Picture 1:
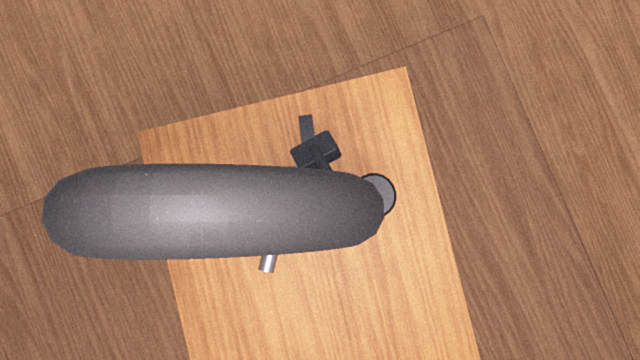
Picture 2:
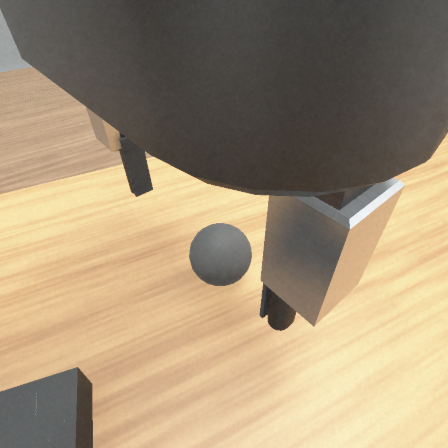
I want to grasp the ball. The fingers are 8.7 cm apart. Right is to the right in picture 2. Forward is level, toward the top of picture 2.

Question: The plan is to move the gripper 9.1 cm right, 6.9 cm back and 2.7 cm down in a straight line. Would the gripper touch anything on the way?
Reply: Yes.
